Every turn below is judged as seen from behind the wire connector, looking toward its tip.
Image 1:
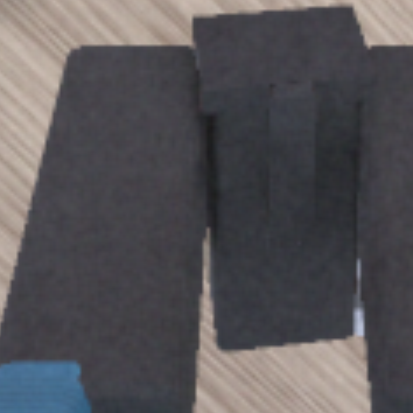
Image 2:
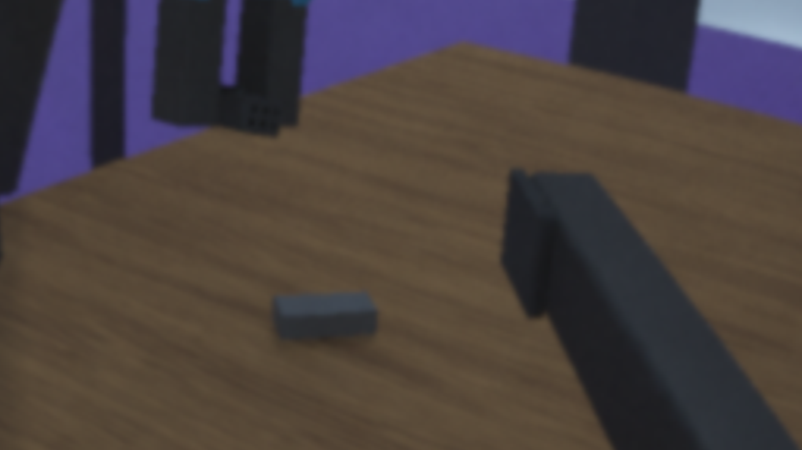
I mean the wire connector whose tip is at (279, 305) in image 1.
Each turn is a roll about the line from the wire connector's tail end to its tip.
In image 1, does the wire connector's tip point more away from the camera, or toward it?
Away

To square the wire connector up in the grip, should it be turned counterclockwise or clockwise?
Clockwise

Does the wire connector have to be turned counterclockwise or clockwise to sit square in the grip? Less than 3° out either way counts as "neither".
Clockwise
